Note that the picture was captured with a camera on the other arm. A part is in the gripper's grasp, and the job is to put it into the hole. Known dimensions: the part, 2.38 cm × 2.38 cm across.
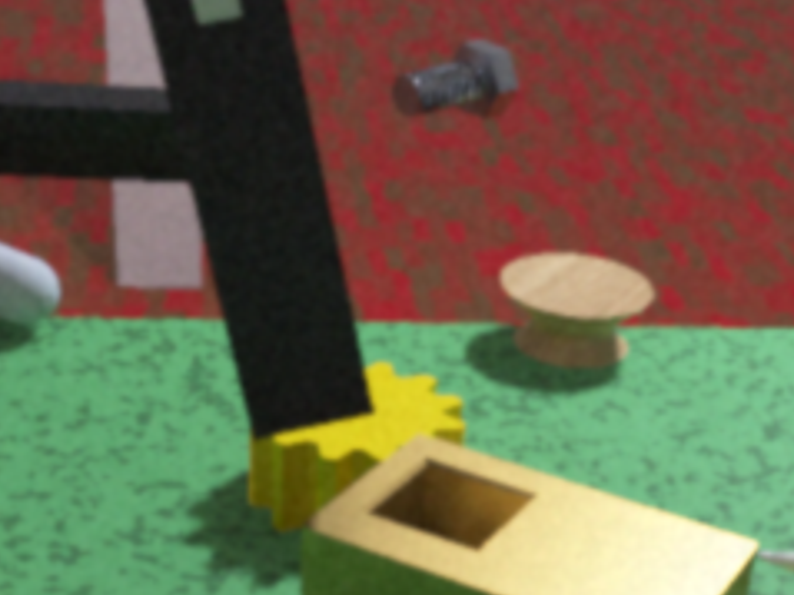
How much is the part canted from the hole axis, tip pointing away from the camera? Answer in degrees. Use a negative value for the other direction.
-8

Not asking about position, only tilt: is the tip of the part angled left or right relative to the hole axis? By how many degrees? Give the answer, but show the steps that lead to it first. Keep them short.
Tip at x=309, y=408
50 mm back along its center line: x=250, y=156
If it were straight, that would be at x=313, y=164
The difference has a component of 66.2 px left
At about 5.54 px/mm, that's 66.2 / 5.54 = 11.9 mm
Its tail end leans asin(11.9 / 50) = 14° that way, so its tip points right
=> right, 14 degrees

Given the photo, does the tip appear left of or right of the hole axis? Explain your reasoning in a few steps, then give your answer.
Tip at x=309, y=408, hole at x=450, y=502
Gap along the axis ≈ 12.4 mm
Pushed straight in, it lands at x=308, y=463
Its miss has a component of 144.2 px left
Scale that way ≈ 5.03 px/mm
Offset = 144.2 / 5.03 = 28.7 mm
=> left

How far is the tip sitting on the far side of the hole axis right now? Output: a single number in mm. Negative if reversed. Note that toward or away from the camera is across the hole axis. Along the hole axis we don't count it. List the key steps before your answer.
Tip at x=309, y=408, hole at x=450, y=502
Gap along the axis ≈ 12.4 mm
Pushed straight in, it lands at x=308, y=463
Its miss has a component of 31.3 px away from the camera
Scale that way ≈ 2.5 px/mm
Offset = 31.3 / 2.5 = 12.5 mm
=> +12.5
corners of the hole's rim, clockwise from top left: x=365, y=510, x=426, y=460, x=532, y=495, x=476, y=548
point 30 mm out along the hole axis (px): x=460, y=366
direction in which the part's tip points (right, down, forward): [0.14, 0.88, 0.45]
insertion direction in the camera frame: [-0.11, 0.83, 0.55]
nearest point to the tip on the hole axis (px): x=454, y=447
